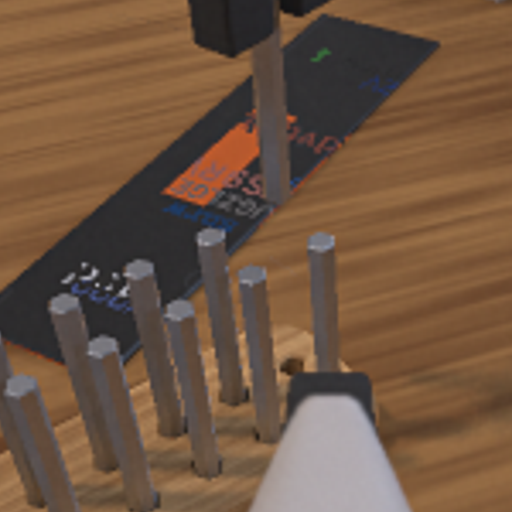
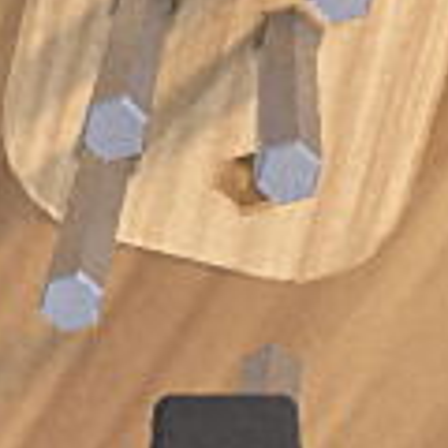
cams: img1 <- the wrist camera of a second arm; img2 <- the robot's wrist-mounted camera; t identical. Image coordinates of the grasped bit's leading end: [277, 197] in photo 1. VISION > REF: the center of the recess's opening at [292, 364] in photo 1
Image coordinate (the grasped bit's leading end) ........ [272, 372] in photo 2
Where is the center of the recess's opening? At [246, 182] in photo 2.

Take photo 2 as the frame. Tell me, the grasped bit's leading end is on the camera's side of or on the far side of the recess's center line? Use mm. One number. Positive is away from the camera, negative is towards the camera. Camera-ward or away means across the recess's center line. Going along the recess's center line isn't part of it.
2.4

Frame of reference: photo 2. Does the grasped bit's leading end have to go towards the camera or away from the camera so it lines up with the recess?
towards

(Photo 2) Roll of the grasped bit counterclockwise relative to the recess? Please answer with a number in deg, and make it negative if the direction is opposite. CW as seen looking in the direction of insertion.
15

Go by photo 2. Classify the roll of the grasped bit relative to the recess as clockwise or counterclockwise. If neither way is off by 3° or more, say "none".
counterclockwise
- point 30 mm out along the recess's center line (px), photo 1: [280, 232]
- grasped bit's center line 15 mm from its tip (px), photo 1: [271, 117]
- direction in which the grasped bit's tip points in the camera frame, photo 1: [0.02, 0.60, 0.80]
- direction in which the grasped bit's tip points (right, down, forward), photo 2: [0.07, -0.35, 0.93]
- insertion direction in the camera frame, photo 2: [0.02, -0.38, 0.93]
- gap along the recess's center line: 34.5 mm
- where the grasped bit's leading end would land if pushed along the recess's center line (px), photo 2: [273, 210]
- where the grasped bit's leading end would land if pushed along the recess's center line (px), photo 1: [291, 352]
